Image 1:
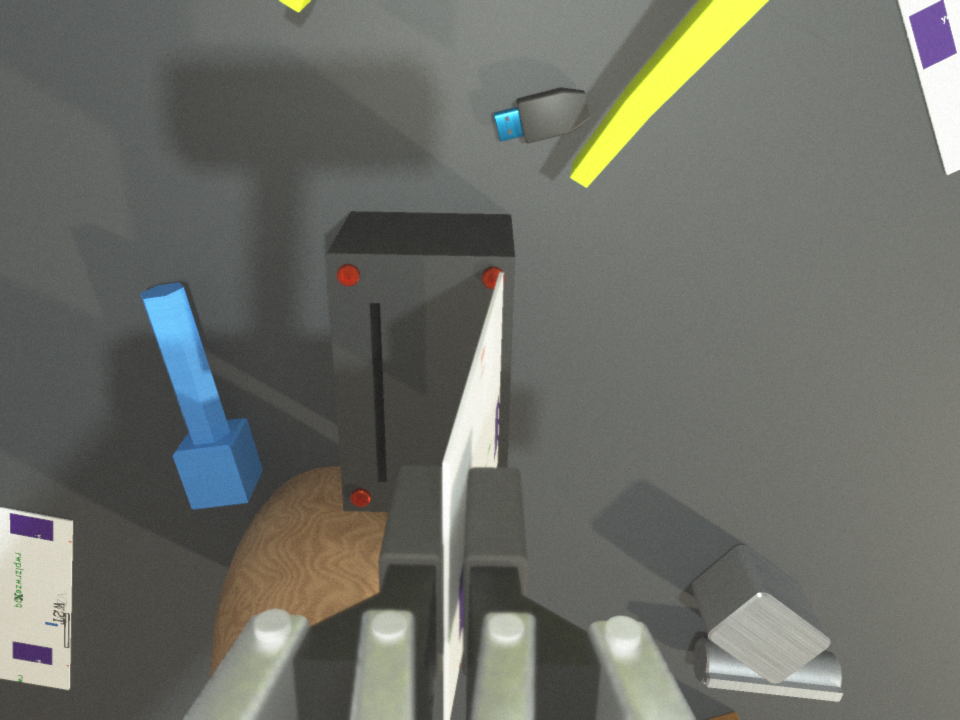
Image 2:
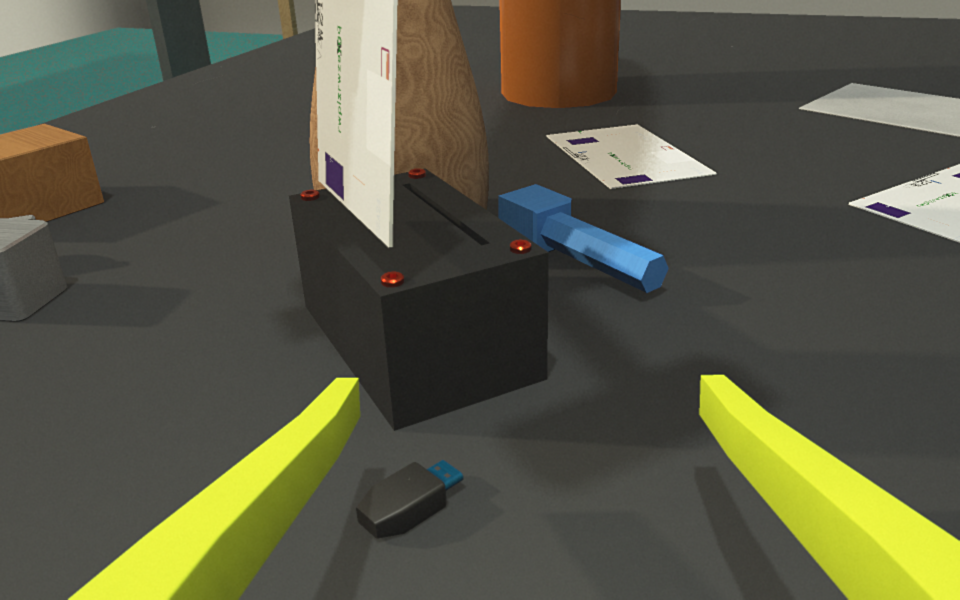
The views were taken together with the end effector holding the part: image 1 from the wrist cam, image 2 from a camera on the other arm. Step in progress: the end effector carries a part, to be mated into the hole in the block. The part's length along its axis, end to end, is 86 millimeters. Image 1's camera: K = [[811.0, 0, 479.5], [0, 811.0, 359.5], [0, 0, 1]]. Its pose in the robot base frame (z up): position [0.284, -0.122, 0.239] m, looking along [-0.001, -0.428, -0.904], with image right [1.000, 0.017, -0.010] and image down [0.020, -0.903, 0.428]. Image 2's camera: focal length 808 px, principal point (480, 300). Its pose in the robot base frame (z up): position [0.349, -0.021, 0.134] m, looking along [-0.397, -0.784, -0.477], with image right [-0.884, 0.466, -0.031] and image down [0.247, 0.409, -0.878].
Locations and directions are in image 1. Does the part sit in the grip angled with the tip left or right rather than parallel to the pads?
right
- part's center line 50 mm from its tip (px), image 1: (473, 481)
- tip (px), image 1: (498, 372)
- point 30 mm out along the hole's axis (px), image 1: (363, 455)
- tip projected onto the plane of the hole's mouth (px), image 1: (498, 352)
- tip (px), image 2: (351, 211)
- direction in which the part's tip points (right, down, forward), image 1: [0.12, -0.42, 0.90]
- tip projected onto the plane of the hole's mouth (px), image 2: (356, 252)
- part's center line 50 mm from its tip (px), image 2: (351, 12)

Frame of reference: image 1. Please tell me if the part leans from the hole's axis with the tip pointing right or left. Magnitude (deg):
right, 6°

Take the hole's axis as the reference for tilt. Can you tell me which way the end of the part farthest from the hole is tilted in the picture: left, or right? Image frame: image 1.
Left
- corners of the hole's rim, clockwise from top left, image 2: (401, 184), (409, 183), (490, 243), (481, 245)
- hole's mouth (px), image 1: (378, 397)
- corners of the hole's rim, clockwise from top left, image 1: (369, 302), (380, 303), (386, 481), (377, 481)
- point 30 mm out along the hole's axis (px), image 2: (436, 113)
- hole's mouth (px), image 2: (442, 211)

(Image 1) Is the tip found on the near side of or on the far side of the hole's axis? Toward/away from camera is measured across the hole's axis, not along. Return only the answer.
near side

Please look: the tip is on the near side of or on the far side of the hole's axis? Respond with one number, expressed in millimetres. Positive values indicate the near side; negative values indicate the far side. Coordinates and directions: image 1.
+18
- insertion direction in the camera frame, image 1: [0.01, -0.43, 0.90]
